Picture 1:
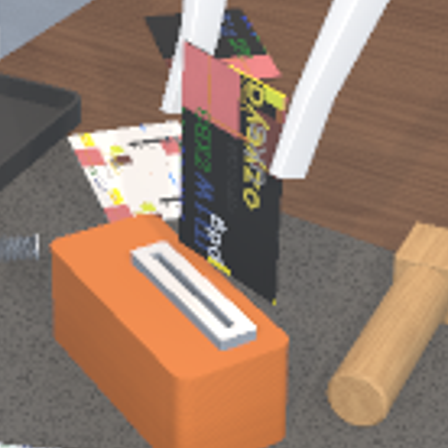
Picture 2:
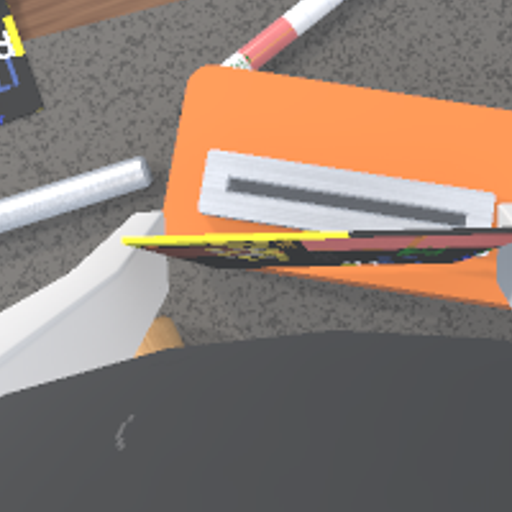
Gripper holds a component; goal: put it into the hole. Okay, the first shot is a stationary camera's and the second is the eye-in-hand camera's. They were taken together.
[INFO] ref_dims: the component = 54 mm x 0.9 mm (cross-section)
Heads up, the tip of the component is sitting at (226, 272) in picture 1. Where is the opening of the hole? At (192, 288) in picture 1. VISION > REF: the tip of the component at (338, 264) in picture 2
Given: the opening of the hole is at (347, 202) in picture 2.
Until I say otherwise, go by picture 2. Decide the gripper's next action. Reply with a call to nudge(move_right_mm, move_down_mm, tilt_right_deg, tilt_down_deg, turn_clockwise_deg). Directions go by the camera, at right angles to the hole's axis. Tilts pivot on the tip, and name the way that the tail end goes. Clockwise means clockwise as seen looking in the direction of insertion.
nudge(2.2, -14.4, 2, 0, 10)
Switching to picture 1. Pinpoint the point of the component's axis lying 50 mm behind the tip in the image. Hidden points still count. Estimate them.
(230, 156)
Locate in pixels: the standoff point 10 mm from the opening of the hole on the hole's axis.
(192, 265)
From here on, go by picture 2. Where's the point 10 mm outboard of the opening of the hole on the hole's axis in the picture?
(349, 197)
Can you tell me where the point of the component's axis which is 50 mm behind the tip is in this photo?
(334, 251)
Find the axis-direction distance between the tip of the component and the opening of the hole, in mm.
2.1 mm
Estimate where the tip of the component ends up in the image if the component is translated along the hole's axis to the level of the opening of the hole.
(338, 264)
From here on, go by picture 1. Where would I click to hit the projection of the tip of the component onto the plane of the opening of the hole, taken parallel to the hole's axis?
(226, 277)
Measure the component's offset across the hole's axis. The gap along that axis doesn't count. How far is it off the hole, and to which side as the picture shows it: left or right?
12.5 mm to the right
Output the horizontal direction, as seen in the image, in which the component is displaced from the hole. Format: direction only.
right
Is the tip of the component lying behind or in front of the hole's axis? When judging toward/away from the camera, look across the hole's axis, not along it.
Behind
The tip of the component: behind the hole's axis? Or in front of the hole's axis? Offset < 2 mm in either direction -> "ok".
Behind
